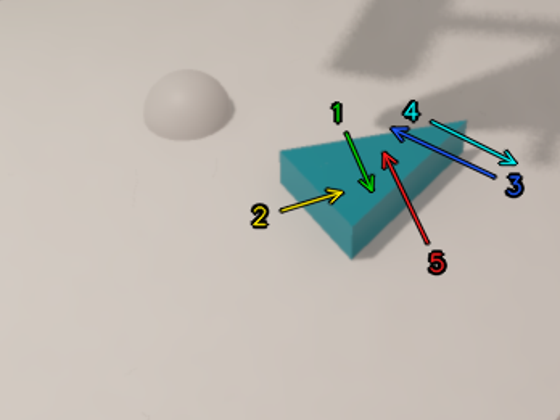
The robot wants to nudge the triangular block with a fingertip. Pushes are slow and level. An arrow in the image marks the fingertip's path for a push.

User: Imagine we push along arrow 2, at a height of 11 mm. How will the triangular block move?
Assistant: It slides along with almost no turn.
